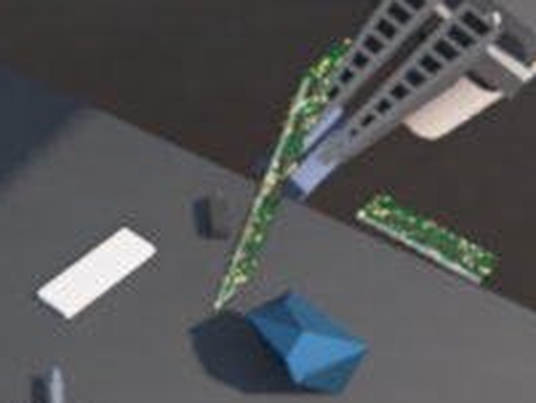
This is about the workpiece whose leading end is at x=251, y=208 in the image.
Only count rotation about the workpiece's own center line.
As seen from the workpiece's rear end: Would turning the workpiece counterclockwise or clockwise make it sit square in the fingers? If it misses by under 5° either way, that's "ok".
Counterclockwise
